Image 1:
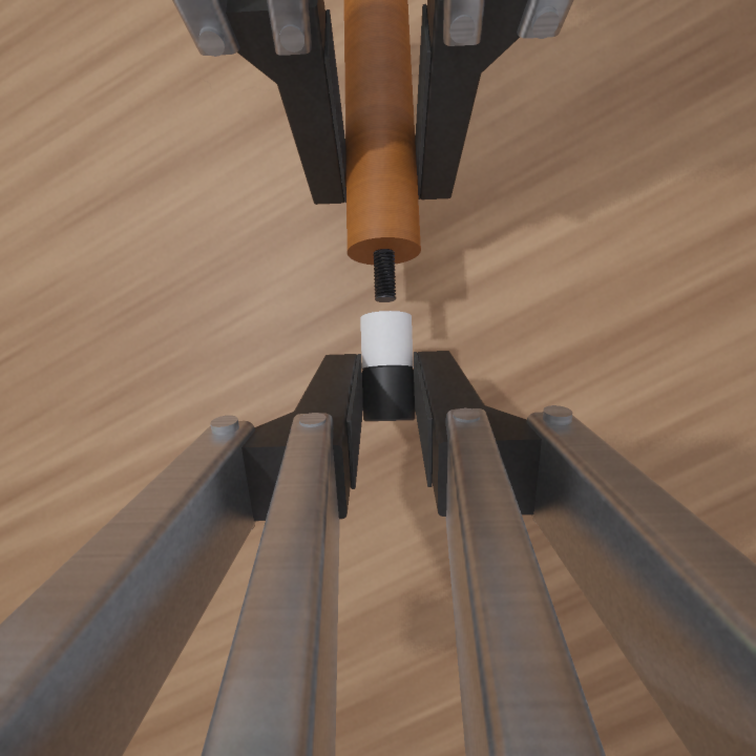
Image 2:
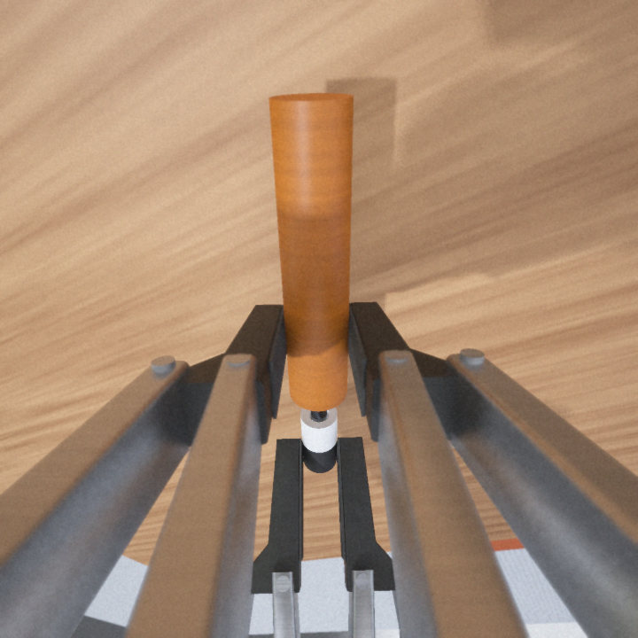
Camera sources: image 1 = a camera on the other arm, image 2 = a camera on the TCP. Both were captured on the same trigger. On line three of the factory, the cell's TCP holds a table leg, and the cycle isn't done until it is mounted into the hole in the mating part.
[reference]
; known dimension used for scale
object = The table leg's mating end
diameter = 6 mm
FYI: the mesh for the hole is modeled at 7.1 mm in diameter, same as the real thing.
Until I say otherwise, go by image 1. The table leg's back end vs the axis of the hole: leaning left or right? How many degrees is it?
0°
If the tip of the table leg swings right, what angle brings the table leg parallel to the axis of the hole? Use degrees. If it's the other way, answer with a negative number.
0
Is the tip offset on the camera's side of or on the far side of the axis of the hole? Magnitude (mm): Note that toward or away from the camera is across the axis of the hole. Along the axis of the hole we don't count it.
camera's side, 3.7 mm
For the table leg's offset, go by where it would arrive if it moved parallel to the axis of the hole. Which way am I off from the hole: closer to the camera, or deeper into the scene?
Closer to the camera.
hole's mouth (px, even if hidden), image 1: (386, 317)
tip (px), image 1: (385, 299)
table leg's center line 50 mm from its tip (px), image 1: (379, 124)
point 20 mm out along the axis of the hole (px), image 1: (383, 247)
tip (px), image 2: (318, 414)
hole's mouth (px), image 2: (318, 413)
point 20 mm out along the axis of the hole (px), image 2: (317, 375)
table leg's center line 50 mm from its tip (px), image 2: (316, 298)
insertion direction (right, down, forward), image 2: [0.02, 0.82, 0.57]
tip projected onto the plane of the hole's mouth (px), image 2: (319, 421)
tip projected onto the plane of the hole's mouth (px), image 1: (385, 314)
